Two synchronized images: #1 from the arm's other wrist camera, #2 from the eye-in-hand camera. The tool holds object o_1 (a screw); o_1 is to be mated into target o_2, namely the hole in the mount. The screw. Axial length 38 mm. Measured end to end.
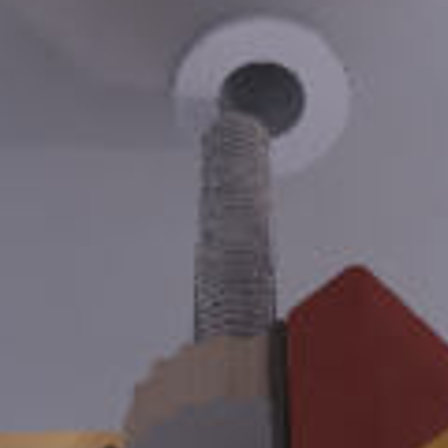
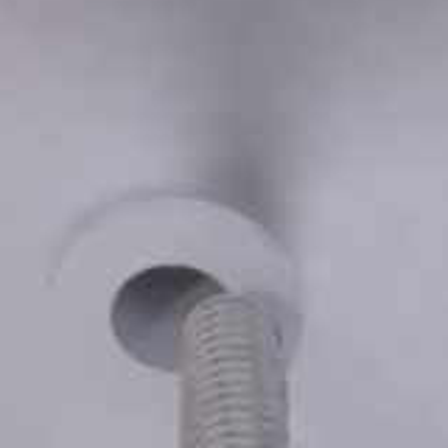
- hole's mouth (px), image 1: [261, 100]
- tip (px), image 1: [235, 141]
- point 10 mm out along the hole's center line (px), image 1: [267, 164]
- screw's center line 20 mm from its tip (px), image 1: [235, 298]
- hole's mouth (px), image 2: [174, 319]
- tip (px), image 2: [232, 334]
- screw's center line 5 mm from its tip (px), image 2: [233, 389]
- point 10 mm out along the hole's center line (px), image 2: [162, 431]
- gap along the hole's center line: 2.0 mm
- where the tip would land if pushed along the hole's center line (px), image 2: [233, 313]
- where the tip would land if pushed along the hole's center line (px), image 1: [234, 129]
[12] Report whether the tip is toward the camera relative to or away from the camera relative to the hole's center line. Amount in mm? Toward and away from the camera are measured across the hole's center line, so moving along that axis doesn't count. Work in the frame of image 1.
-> 2.5 mm away
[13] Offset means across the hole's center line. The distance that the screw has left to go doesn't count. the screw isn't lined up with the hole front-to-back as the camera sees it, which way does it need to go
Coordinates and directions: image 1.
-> forward, toward the camera
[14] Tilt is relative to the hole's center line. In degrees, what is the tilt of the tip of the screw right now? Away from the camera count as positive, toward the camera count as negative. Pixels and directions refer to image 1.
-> -3°
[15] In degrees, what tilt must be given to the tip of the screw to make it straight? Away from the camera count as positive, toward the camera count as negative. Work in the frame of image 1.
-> +3°
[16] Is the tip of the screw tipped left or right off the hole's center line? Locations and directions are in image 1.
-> right
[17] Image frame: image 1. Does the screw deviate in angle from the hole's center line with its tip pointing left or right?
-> right
